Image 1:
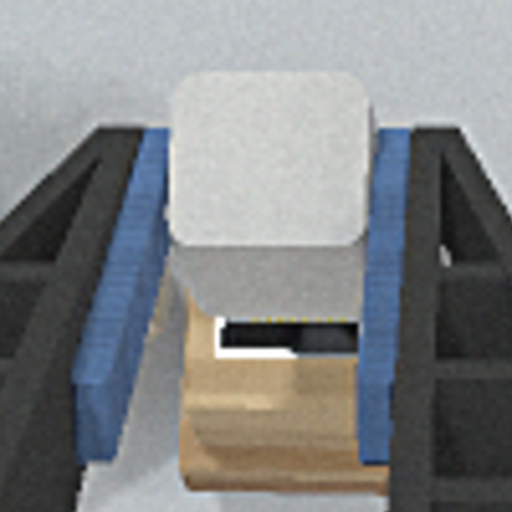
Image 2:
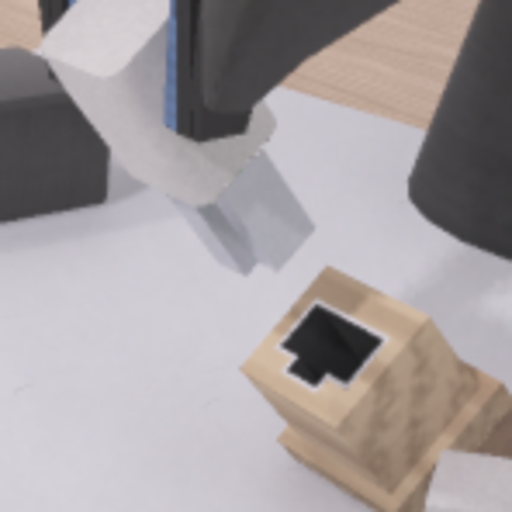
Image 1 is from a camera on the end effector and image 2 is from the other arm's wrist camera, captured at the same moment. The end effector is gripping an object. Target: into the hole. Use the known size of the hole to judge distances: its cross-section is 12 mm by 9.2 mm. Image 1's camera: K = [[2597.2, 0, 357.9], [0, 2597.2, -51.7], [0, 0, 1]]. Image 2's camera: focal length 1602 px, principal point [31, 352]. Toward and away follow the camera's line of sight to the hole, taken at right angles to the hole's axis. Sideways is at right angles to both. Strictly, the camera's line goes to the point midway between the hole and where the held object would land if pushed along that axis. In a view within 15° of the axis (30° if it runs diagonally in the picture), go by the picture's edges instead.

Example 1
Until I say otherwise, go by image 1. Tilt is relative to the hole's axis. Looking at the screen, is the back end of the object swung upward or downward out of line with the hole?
downward
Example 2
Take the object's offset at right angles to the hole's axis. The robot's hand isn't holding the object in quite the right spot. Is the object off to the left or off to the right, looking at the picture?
It's off to the right.
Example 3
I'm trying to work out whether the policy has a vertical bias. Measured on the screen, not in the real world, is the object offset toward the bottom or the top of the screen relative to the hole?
Bottom
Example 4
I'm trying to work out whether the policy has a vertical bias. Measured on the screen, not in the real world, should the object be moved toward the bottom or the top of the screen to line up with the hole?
Top
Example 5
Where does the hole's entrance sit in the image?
[290, 312]
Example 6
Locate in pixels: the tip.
[300, 282]
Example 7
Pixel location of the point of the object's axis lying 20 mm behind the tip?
[283, 217]
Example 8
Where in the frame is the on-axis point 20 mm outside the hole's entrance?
[276, 248]
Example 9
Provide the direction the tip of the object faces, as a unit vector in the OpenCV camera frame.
[0.04, 0.36, 0.93]
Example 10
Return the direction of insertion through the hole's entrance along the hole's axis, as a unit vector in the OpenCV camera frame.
[0.03, 0.39, 0.92]
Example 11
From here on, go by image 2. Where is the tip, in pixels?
[263, 235]
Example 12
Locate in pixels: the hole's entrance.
[331, 343]
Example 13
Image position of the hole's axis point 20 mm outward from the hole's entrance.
[254, 246]
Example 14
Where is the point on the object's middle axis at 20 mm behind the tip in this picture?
[182, 120]
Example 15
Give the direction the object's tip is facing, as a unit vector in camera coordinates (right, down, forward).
[0.52, 0.56, 0.65]
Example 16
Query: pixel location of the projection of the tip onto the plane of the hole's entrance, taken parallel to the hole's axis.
[332, 323]
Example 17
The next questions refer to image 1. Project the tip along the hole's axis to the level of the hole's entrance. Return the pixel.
[311, 338]
